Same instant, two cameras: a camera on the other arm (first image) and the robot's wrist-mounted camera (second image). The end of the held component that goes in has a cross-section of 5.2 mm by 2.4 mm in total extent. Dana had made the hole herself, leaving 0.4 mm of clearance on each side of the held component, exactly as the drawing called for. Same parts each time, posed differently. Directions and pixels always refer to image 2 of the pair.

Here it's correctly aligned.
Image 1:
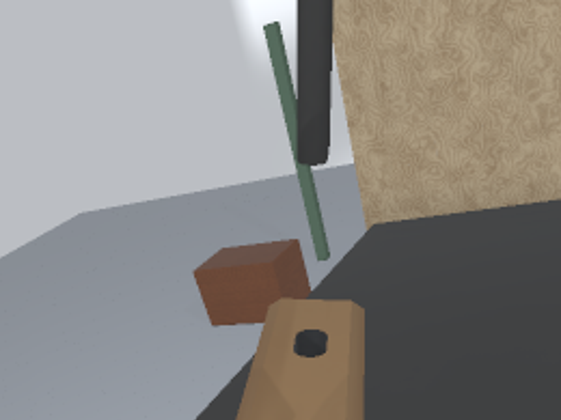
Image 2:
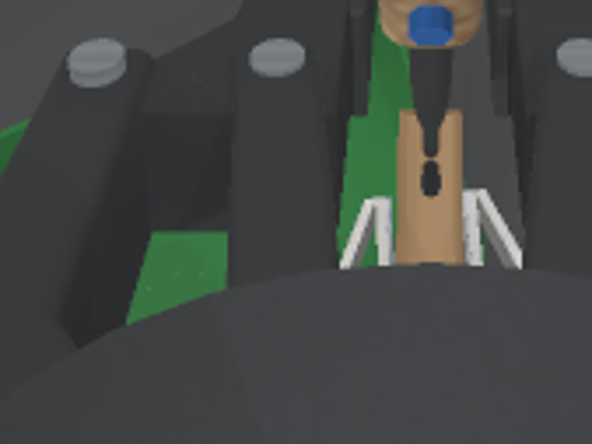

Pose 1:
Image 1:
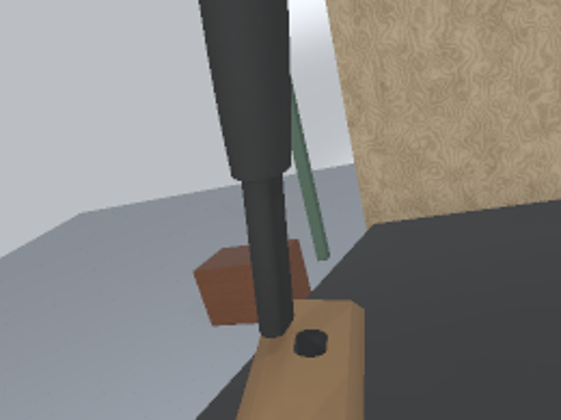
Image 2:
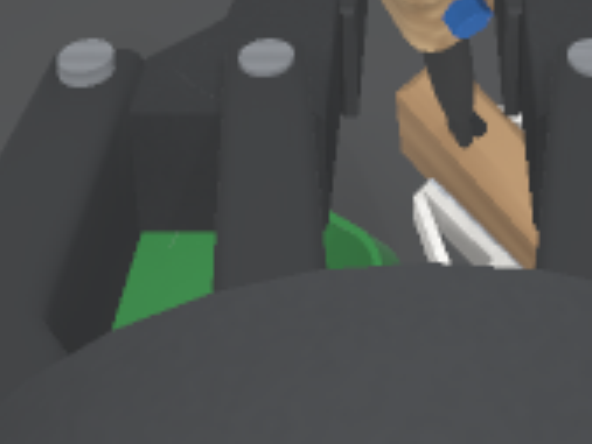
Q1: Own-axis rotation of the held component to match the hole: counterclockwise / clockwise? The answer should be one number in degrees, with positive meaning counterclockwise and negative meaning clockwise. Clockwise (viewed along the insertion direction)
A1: 10.6

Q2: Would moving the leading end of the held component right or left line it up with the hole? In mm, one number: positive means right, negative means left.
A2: 2

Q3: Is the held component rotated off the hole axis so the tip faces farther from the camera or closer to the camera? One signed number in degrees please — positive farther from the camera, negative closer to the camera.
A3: 2.9

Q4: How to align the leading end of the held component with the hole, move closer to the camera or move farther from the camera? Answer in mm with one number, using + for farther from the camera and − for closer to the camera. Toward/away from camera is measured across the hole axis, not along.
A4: 3
